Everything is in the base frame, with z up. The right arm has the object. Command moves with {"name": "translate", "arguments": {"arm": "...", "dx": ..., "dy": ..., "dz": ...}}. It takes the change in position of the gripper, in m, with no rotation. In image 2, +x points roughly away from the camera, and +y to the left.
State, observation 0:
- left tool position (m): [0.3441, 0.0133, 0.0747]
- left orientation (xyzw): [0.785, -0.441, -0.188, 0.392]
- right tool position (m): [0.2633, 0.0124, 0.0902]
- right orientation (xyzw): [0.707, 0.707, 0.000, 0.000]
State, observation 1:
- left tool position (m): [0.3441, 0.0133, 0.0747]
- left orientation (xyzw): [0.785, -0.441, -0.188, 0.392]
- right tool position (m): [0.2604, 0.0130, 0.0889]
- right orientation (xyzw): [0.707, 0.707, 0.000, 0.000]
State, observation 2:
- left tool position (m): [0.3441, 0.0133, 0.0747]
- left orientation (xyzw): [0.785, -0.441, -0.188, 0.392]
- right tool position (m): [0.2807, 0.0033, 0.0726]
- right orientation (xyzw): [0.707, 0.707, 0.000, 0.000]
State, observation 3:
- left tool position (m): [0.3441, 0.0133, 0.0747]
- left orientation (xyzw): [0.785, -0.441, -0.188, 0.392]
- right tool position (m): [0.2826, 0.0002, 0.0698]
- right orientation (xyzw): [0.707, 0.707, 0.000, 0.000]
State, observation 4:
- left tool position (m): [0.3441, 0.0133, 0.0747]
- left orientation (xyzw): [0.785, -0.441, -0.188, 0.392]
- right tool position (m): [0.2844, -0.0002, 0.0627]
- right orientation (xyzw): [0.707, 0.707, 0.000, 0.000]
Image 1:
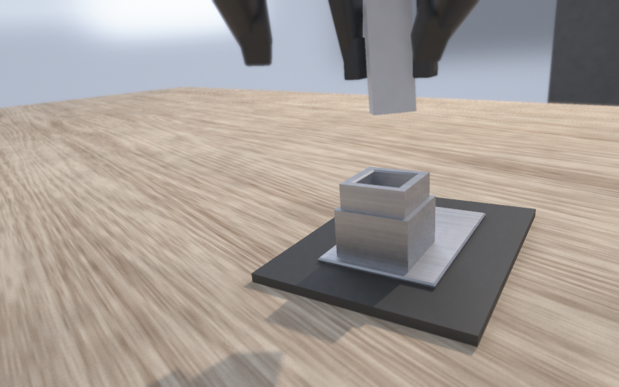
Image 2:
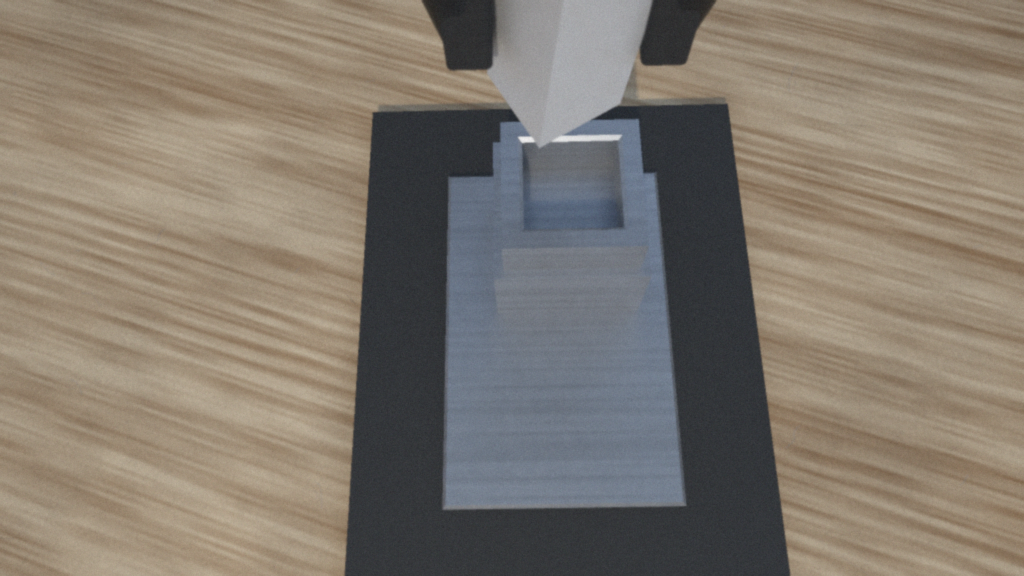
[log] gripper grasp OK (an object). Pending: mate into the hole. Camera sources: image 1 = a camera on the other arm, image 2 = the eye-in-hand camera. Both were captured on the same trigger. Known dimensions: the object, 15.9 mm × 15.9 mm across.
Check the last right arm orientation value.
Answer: [0.707, 0.707, 0.000, 0.000]
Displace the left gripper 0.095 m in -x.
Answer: {"name": "translate", "arguments": {"arm": "left", "dx": -0.0950, "dy": 0.0000, "dz": 0.0000}}
